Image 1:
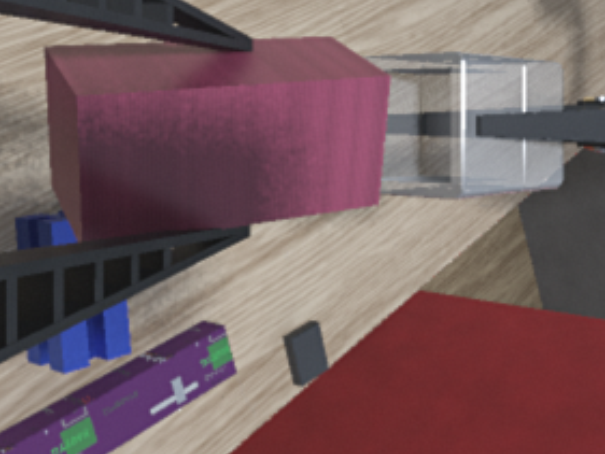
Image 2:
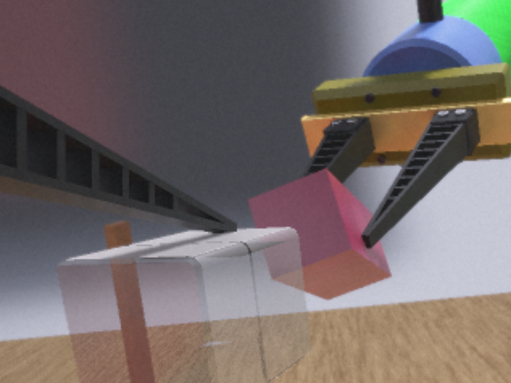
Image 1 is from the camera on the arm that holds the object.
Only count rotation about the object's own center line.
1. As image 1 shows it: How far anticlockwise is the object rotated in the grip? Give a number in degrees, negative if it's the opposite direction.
-21
